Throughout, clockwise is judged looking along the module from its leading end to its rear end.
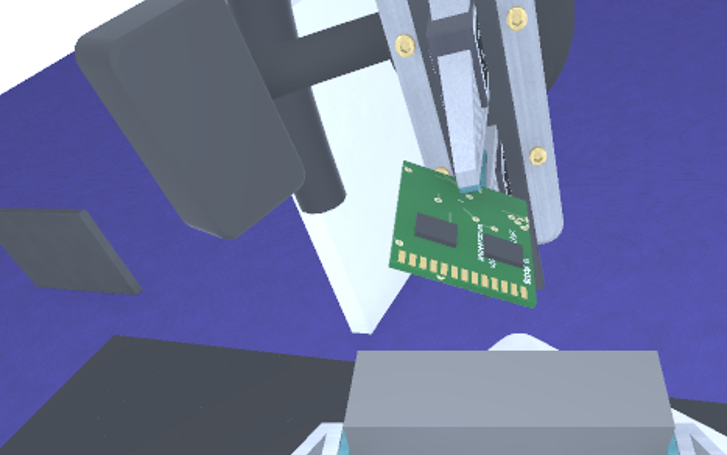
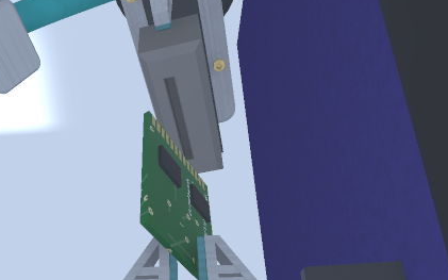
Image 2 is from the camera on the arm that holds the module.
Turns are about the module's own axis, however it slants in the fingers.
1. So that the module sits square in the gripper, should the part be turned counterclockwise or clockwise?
counterclockwise
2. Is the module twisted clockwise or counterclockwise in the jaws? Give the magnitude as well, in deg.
32° clockwise
